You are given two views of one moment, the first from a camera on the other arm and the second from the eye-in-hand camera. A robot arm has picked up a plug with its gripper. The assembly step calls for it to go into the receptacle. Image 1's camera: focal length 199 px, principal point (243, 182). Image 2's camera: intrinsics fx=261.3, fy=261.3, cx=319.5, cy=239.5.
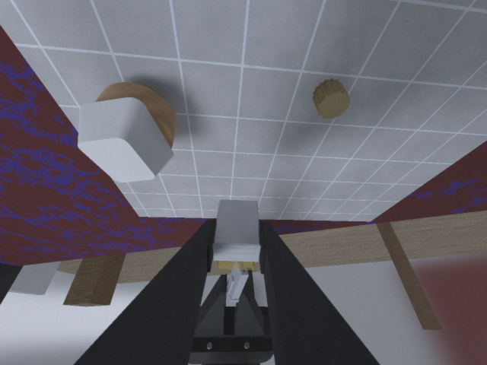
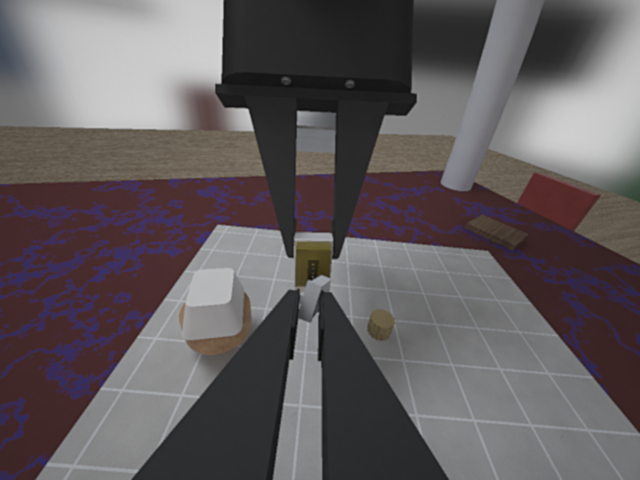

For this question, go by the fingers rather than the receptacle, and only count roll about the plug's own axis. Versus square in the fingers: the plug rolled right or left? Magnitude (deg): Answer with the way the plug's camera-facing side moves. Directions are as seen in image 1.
right, 13 degrees

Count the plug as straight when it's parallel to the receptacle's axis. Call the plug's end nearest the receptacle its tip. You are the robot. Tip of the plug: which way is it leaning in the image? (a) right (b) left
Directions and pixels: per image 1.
a

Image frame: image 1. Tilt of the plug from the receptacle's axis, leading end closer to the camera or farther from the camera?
farther

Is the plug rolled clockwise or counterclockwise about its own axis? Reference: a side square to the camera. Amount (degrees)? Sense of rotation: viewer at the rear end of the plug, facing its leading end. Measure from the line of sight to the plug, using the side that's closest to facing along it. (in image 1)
clockwise, 32 degrees

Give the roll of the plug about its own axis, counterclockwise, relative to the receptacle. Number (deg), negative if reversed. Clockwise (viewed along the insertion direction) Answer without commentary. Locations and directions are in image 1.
-13

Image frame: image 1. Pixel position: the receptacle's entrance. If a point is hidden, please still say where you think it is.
(236, 247)

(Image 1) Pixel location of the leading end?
(242, 266)

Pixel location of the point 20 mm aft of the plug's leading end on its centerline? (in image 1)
(233, 289)

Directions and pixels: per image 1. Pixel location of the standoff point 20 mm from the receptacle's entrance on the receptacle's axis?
(235, 266)

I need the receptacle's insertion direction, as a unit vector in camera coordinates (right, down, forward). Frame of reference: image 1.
[0.04, -0.79, -0.61]

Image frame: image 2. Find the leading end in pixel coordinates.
(322, 290)

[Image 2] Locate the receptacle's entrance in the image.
(313, 272)

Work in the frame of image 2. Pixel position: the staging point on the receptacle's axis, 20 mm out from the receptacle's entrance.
(313, 290)

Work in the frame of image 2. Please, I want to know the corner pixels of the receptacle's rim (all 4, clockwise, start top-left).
(307, 259), (318, 260), (317, 283), (307, 283)

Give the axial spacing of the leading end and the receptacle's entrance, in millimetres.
20 mm

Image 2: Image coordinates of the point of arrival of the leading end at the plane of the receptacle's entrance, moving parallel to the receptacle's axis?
(321, 272)

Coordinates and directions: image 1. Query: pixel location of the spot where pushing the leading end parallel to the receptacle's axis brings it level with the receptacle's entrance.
(243, 248)

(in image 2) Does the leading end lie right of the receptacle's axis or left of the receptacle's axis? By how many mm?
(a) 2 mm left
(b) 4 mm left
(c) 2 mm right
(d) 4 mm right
d
